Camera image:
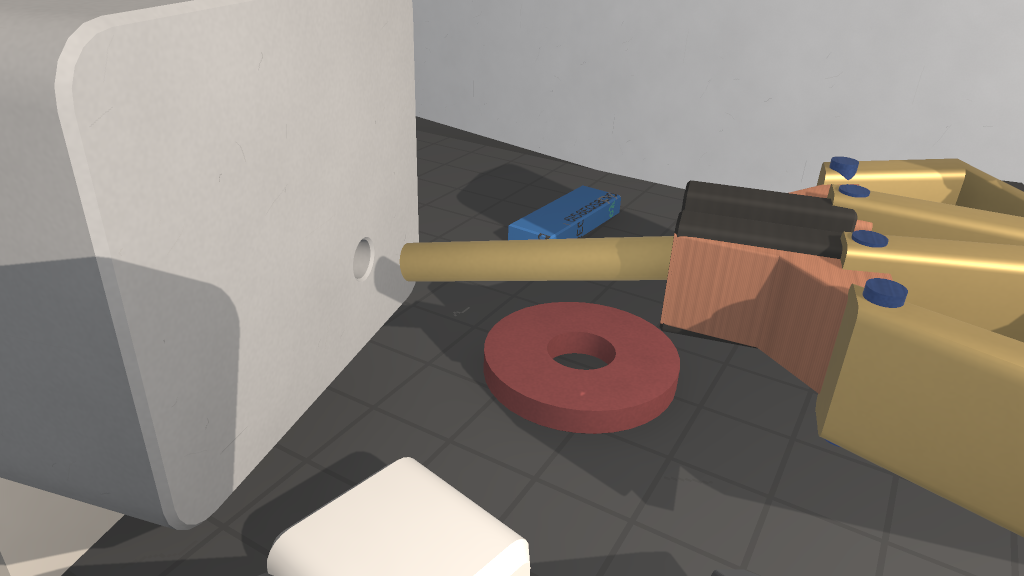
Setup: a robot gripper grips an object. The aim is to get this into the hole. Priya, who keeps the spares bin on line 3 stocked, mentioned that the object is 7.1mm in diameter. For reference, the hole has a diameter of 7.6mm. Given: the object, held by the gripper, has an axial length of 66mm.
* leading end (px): (409, 262)
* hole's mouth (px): (364, 259)
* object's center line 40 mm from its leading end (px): (624, 258)
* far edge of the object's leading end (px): (417, 263)
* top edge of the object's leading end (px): (409, 243)
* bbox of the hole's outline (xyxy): [354, 239, 373, 279]
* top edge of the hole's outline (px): (367, 239)
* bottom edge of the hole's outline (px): (360, 279)
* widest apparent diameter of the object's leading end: 39 px
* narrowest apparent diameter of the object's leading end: 18 px
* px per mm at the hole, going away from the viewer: 2.3
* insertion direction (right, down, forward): [-0.96, -0.17, 0.24]
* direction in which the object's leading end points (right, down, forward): [-0.94, 0.00, 0.34]
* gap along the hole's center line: 10 mm
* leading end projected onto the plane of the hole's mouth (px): (360, 253)
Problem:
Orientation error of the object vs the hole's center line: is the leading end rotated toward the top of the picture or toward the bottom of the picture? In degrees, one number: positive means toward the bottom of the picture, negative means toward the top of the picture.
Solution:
9.6
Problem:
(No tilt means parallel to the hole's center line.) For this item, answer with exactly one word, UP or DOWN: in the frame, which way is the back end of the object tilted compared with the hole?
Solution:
UP
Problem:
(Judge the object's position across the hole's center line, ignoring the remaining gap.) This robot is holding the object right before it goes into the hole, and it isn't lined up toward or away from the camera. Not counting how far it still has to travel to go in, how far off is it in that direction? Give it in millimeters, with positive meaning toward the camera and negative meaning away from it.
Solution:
+2 mm
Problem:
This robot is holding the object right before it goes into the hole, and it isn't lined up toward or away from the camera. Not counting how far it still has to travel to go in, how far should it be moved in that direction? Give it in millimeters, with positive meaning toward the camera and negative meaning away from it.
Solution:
-2 mm
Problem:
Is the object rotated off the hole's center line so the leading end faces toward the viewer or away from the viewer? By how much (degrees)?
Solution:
away, 6.4°
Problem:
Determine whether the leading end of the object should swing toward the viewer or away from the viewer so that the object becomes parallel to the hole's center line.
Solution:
toward
